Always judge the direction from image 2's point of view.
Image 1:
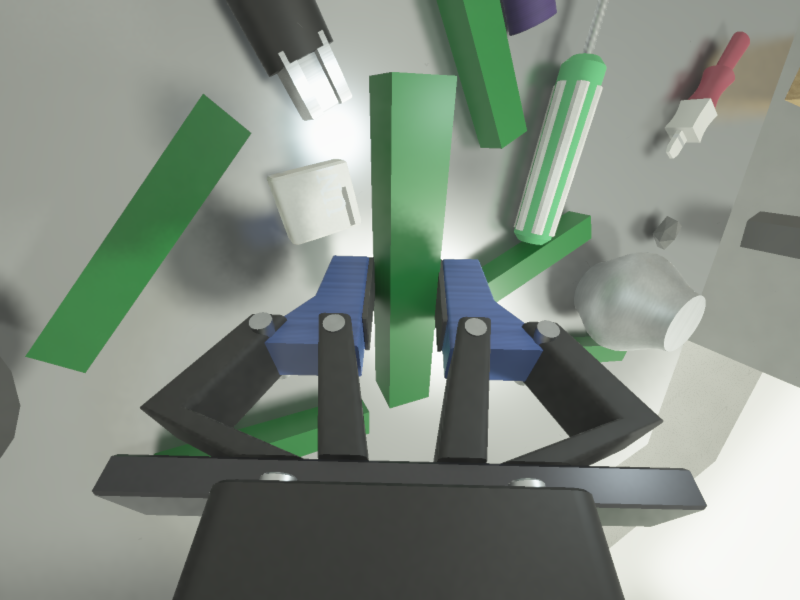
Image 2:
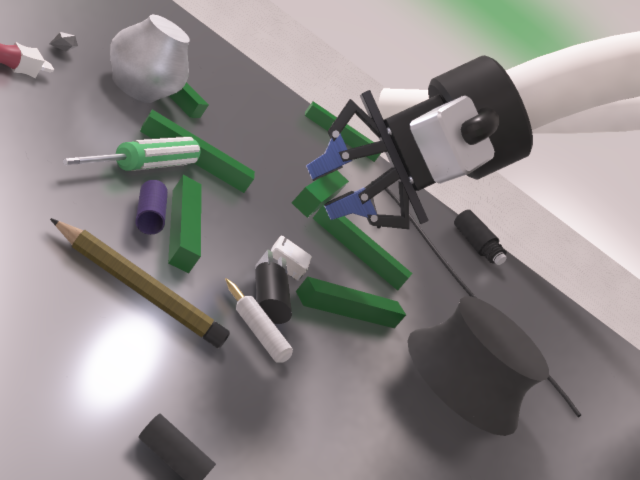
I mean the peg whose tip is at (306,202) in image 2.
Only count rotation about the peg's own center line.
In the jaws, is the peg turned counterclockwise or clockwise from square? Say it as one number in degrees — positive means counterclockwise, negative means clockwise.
23
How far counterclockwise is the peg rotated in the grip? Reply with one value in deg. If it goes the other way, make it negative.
23
